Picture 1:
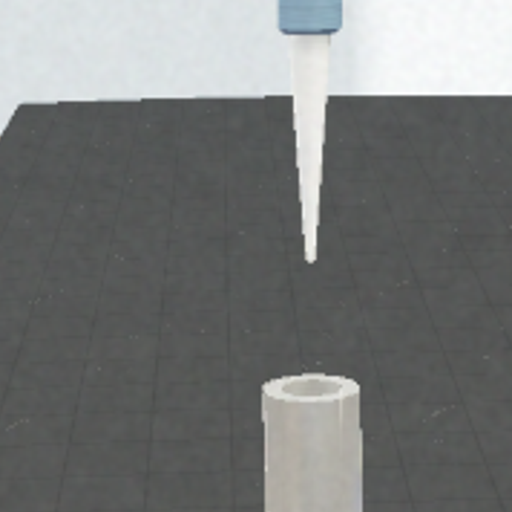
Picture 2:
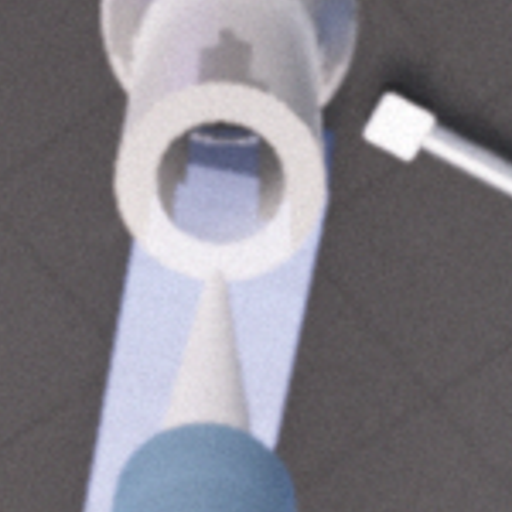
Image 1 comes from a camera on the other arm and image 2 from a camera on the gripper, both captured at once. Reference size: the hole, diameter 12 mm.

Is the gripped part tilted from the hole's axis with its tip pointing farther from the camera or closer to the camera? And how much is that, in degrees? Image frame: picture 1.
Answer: 0°
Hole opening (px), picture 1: (311, 387)
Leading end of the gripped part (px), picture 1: (310, 260)
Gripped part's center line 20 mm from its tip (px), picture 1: (309, 155)
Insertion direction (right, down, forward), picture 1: [-0.02, 0.93, 0.36]
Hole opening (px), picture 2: (220, 183)
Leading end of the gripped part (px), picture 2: (217, 277)
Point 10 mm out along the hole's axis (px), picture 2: (218, 218)
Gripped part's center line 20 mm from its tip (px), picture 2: (211, 368)
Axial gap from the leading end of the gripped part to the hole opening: 25.0 mm
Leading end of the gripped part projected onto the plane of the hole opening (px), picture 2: (222, 184)
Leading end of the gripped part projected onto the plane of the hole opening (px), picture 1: (312, 387)
